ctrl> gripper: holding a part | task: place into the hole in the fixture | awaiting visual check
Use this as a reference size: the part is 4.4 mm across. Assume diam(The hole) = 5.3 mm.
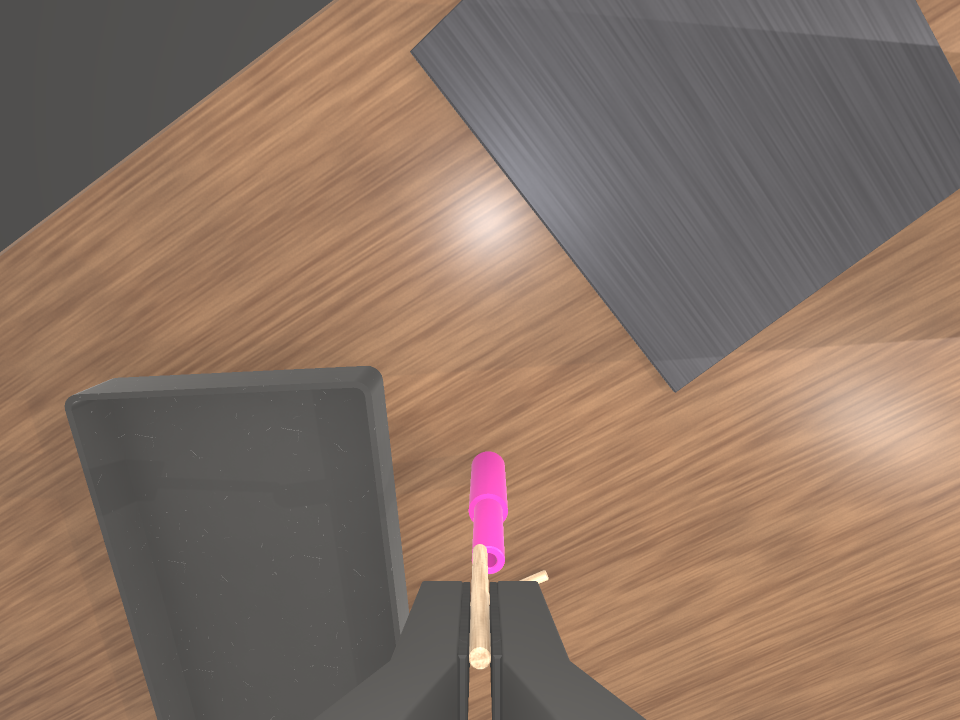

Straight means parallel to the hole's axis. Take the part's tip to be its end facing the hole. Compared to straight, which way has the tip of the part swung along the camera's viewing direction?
Away from the camera

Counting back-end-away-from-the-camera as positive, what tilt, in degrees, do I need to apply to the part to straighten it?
16 degrees
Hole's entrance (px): [488, 560]
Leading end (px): [479, 550]

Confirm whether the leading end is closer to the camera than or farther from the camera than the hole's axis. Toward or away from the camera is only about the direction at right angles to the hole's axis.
Closer
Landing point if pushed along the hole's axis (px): [480, 549]
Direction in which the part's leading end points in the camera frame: [0.00, 0.00, 1.00]
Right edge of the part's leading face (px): [487, 550]
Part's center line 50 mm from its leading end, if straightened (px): [476, 702]

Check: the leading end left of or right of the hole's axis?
Left

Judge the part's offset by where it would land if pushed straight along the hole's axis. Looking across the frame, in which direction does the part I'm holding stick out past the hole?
To the left.

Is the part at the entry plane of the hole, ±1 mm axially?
Yes
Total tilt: 16°
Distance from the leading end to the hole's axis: 5 mm
